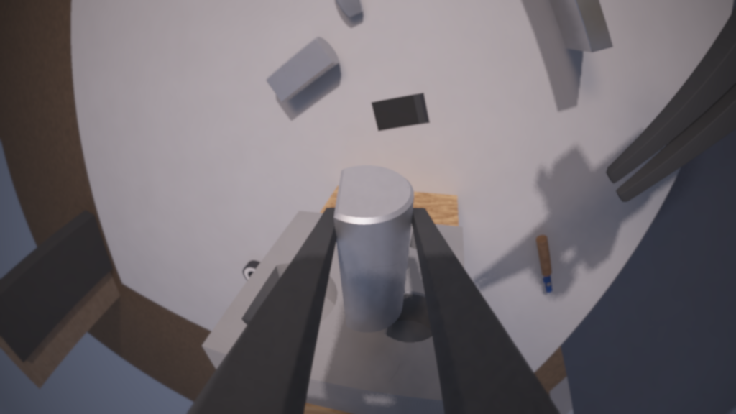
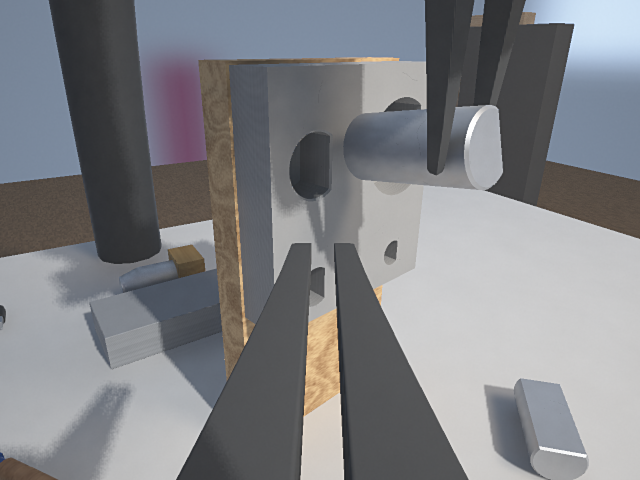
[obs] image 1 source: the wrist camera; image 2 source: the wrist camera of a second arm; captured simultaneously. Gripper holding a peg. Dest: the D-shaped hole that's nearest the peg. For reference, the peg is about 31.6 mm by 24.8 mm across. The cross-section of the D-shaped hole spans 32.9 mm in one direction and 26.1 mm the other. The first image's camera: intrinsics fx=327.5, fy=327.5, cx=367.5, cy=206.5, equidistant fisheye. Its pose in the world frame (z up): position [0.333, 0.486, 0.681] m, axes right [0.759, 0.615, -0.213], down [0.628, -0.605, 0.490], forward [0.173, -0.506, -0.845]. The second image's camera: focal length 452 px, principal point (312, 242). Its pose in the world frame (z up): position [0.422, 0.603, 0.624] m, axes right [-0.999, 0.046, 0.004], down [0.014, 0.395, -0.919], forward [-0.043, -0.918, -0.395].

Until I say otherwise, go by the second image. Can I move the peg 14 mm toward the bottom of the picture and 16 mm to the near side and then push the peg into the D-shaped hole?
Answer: Not yet. Tilt the peg's rear end 7° toward the bottom of the picture and 5° to the far side, pivoting on its leading end. Turn it 11° clockwise, as seen from its rear end. Then make that move, and guide it straight in.
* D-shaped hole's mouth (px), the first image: (409, 315)
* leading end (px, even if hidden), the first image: (368, 304)
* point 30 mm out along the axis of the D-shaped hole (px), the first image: (414, 270)
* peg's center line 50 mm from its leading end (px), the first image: (366, 222)
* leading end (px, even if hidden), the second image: (365, 147)
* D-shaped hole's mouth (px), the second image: (316, 166)
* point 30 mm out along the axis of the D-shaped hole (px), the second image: (363, 178)
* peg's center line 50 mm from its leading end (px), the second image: (456, 148)
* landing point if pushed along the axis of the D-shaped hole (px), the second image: (344, 143)
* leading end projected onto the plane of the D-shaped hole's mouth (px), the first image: (368, 323)
